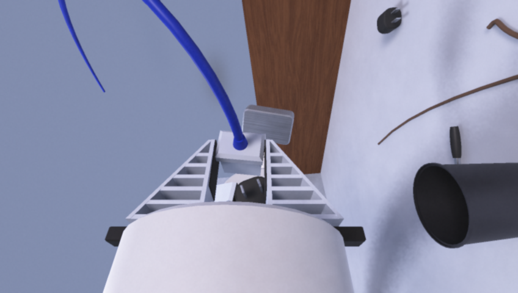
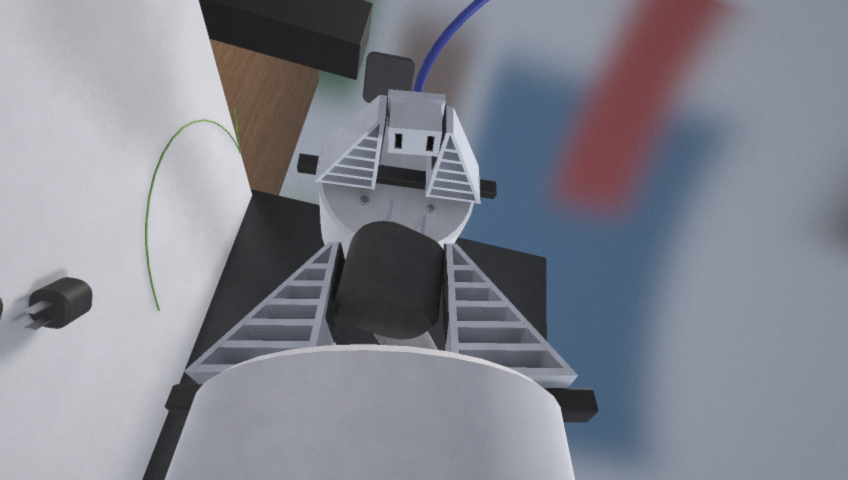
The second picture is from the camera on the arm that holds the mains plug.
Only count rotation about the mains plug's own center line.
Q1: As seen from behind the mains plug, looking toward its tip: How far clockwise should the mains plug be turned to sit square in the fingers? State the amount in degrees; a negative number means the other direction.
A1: -30

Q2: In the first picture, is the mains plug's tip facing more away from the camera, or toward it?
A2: toward

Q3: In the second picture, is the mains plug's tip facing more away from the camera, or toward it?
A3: away

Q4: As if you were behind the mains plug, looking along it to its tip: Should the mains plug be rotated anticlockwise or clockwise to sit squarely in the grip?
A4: anticlockwise

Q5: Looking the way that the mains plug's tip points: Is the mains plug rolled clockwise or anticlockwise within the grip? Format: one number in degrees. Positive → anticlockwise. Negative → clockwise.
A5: -30

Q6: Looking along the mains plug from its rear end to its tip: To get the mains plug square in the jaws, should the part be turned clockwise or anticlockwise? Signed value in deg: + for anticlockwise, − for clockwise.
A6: 30
